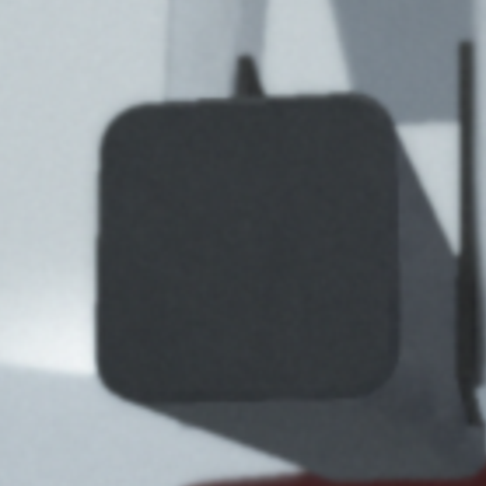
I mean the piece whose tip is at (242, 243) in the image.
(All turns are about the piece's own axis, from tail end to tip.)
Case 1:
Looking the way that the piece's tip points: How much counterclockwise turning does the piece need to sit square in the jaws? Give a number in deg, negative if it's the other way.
0
